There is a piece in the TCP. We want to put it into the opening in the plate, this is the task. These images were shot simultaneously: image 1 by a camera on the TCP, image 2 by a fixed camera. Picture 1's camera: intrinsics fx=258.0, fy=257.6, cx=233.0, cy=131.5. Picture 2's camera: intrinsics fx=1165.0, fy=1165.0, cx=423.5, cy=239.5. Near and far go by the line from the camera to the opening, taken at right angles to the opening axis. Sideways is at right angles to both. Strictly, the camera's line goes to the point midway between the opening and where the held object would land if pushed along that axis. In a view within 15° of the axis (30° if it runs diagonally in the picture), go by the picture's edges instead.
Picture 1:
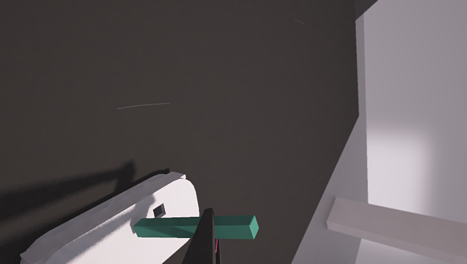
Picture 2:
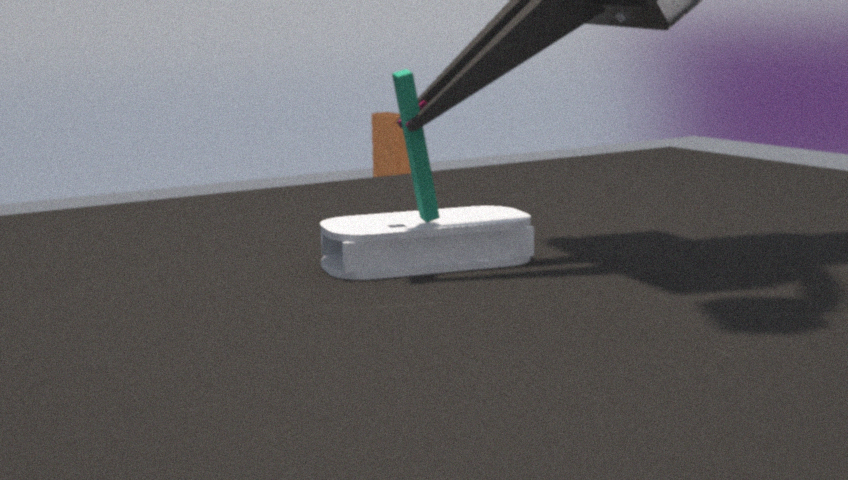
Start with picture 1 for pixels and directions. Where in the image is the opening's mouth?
(159, 212)

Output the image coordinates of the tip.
(139, 227)

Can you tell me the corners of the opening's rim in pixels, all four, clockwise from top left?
(152, 209), (163, 202), (166, 214), (155, 221)

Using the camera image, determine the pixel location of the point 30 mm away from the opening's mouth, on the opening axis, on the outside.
(193, 224)

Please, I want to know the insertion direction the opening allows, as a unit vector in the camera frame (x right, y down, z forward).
[-0.81, -0.06, 0.59]

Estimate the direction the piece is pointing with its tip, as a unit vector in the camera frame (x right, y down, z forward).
[-0.88, 0.17, 0.44]

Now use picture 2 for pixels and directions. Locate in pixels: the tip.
(430, 218)

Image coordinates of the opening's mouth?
(396, 225)

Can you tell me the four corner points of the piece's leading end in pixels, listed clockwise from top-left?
(421, 218), (433, 214), (439, 218), (426, 222)

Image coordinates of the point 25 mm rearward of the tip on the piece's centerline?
(420, 170)

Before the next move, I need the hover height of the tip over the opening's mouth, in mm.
2 mm

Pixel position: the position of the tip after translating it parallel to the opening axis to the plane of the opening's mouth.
(430, 223)

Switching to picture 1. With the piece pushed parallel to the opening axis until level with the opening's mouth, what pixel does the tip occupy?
(136, 226)

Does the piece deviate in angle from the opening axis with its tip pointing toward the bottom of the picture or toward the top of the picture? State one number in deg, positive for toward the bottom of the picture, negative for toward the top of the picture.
16

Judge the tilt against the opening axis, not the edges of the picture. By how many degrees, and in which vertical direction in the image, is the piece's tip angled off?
16° down

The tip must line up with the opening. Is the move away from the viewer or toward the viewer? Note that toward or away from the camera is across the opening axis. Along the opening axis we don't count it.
Away

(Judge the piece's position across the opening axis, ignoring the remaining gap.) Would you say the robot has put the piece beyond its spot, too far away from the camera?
No

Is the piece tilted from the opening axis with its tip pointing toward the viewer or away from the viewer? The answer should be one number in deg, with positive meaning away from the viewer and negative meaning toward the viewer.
-1

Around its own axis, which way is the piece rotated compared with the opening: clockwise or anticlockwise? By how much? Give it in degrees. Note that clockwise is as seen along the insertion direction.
Anticlockwise, 3°

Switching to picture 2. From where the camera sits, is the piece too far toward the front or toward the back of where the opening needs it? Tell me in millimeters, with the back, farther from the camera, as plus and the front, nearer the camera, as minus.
+5 mm

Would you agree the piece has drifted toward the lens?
No
